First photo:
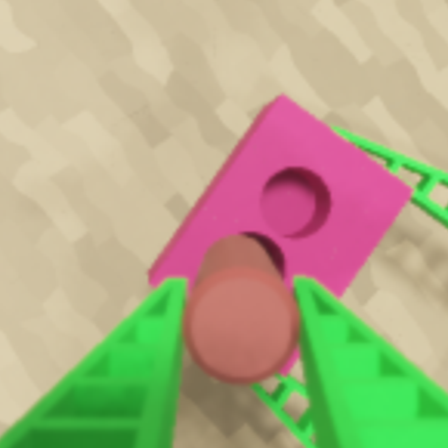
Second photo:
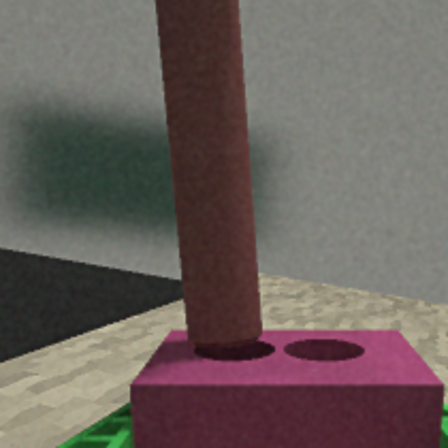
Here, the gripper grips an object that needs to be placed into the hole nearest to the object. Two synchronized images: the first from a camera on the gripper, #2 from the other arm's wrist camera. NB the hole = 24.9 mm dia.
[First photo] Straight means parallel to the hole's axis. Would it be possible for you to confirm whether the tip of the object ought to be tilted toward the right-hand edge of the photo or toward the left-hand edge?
It ought to be tilted toward the left-hand edge.

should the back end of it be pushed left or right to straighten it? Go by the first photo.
right

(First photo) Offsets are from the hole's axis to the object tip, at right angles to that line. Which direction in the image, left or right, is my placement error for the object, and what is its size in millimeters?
Left, 5.2 mm

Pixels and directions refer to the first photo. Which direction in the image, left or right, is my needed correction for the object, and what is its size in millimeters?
Right, 5.2 mm

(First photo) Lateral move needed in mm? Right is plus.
5.2 mm
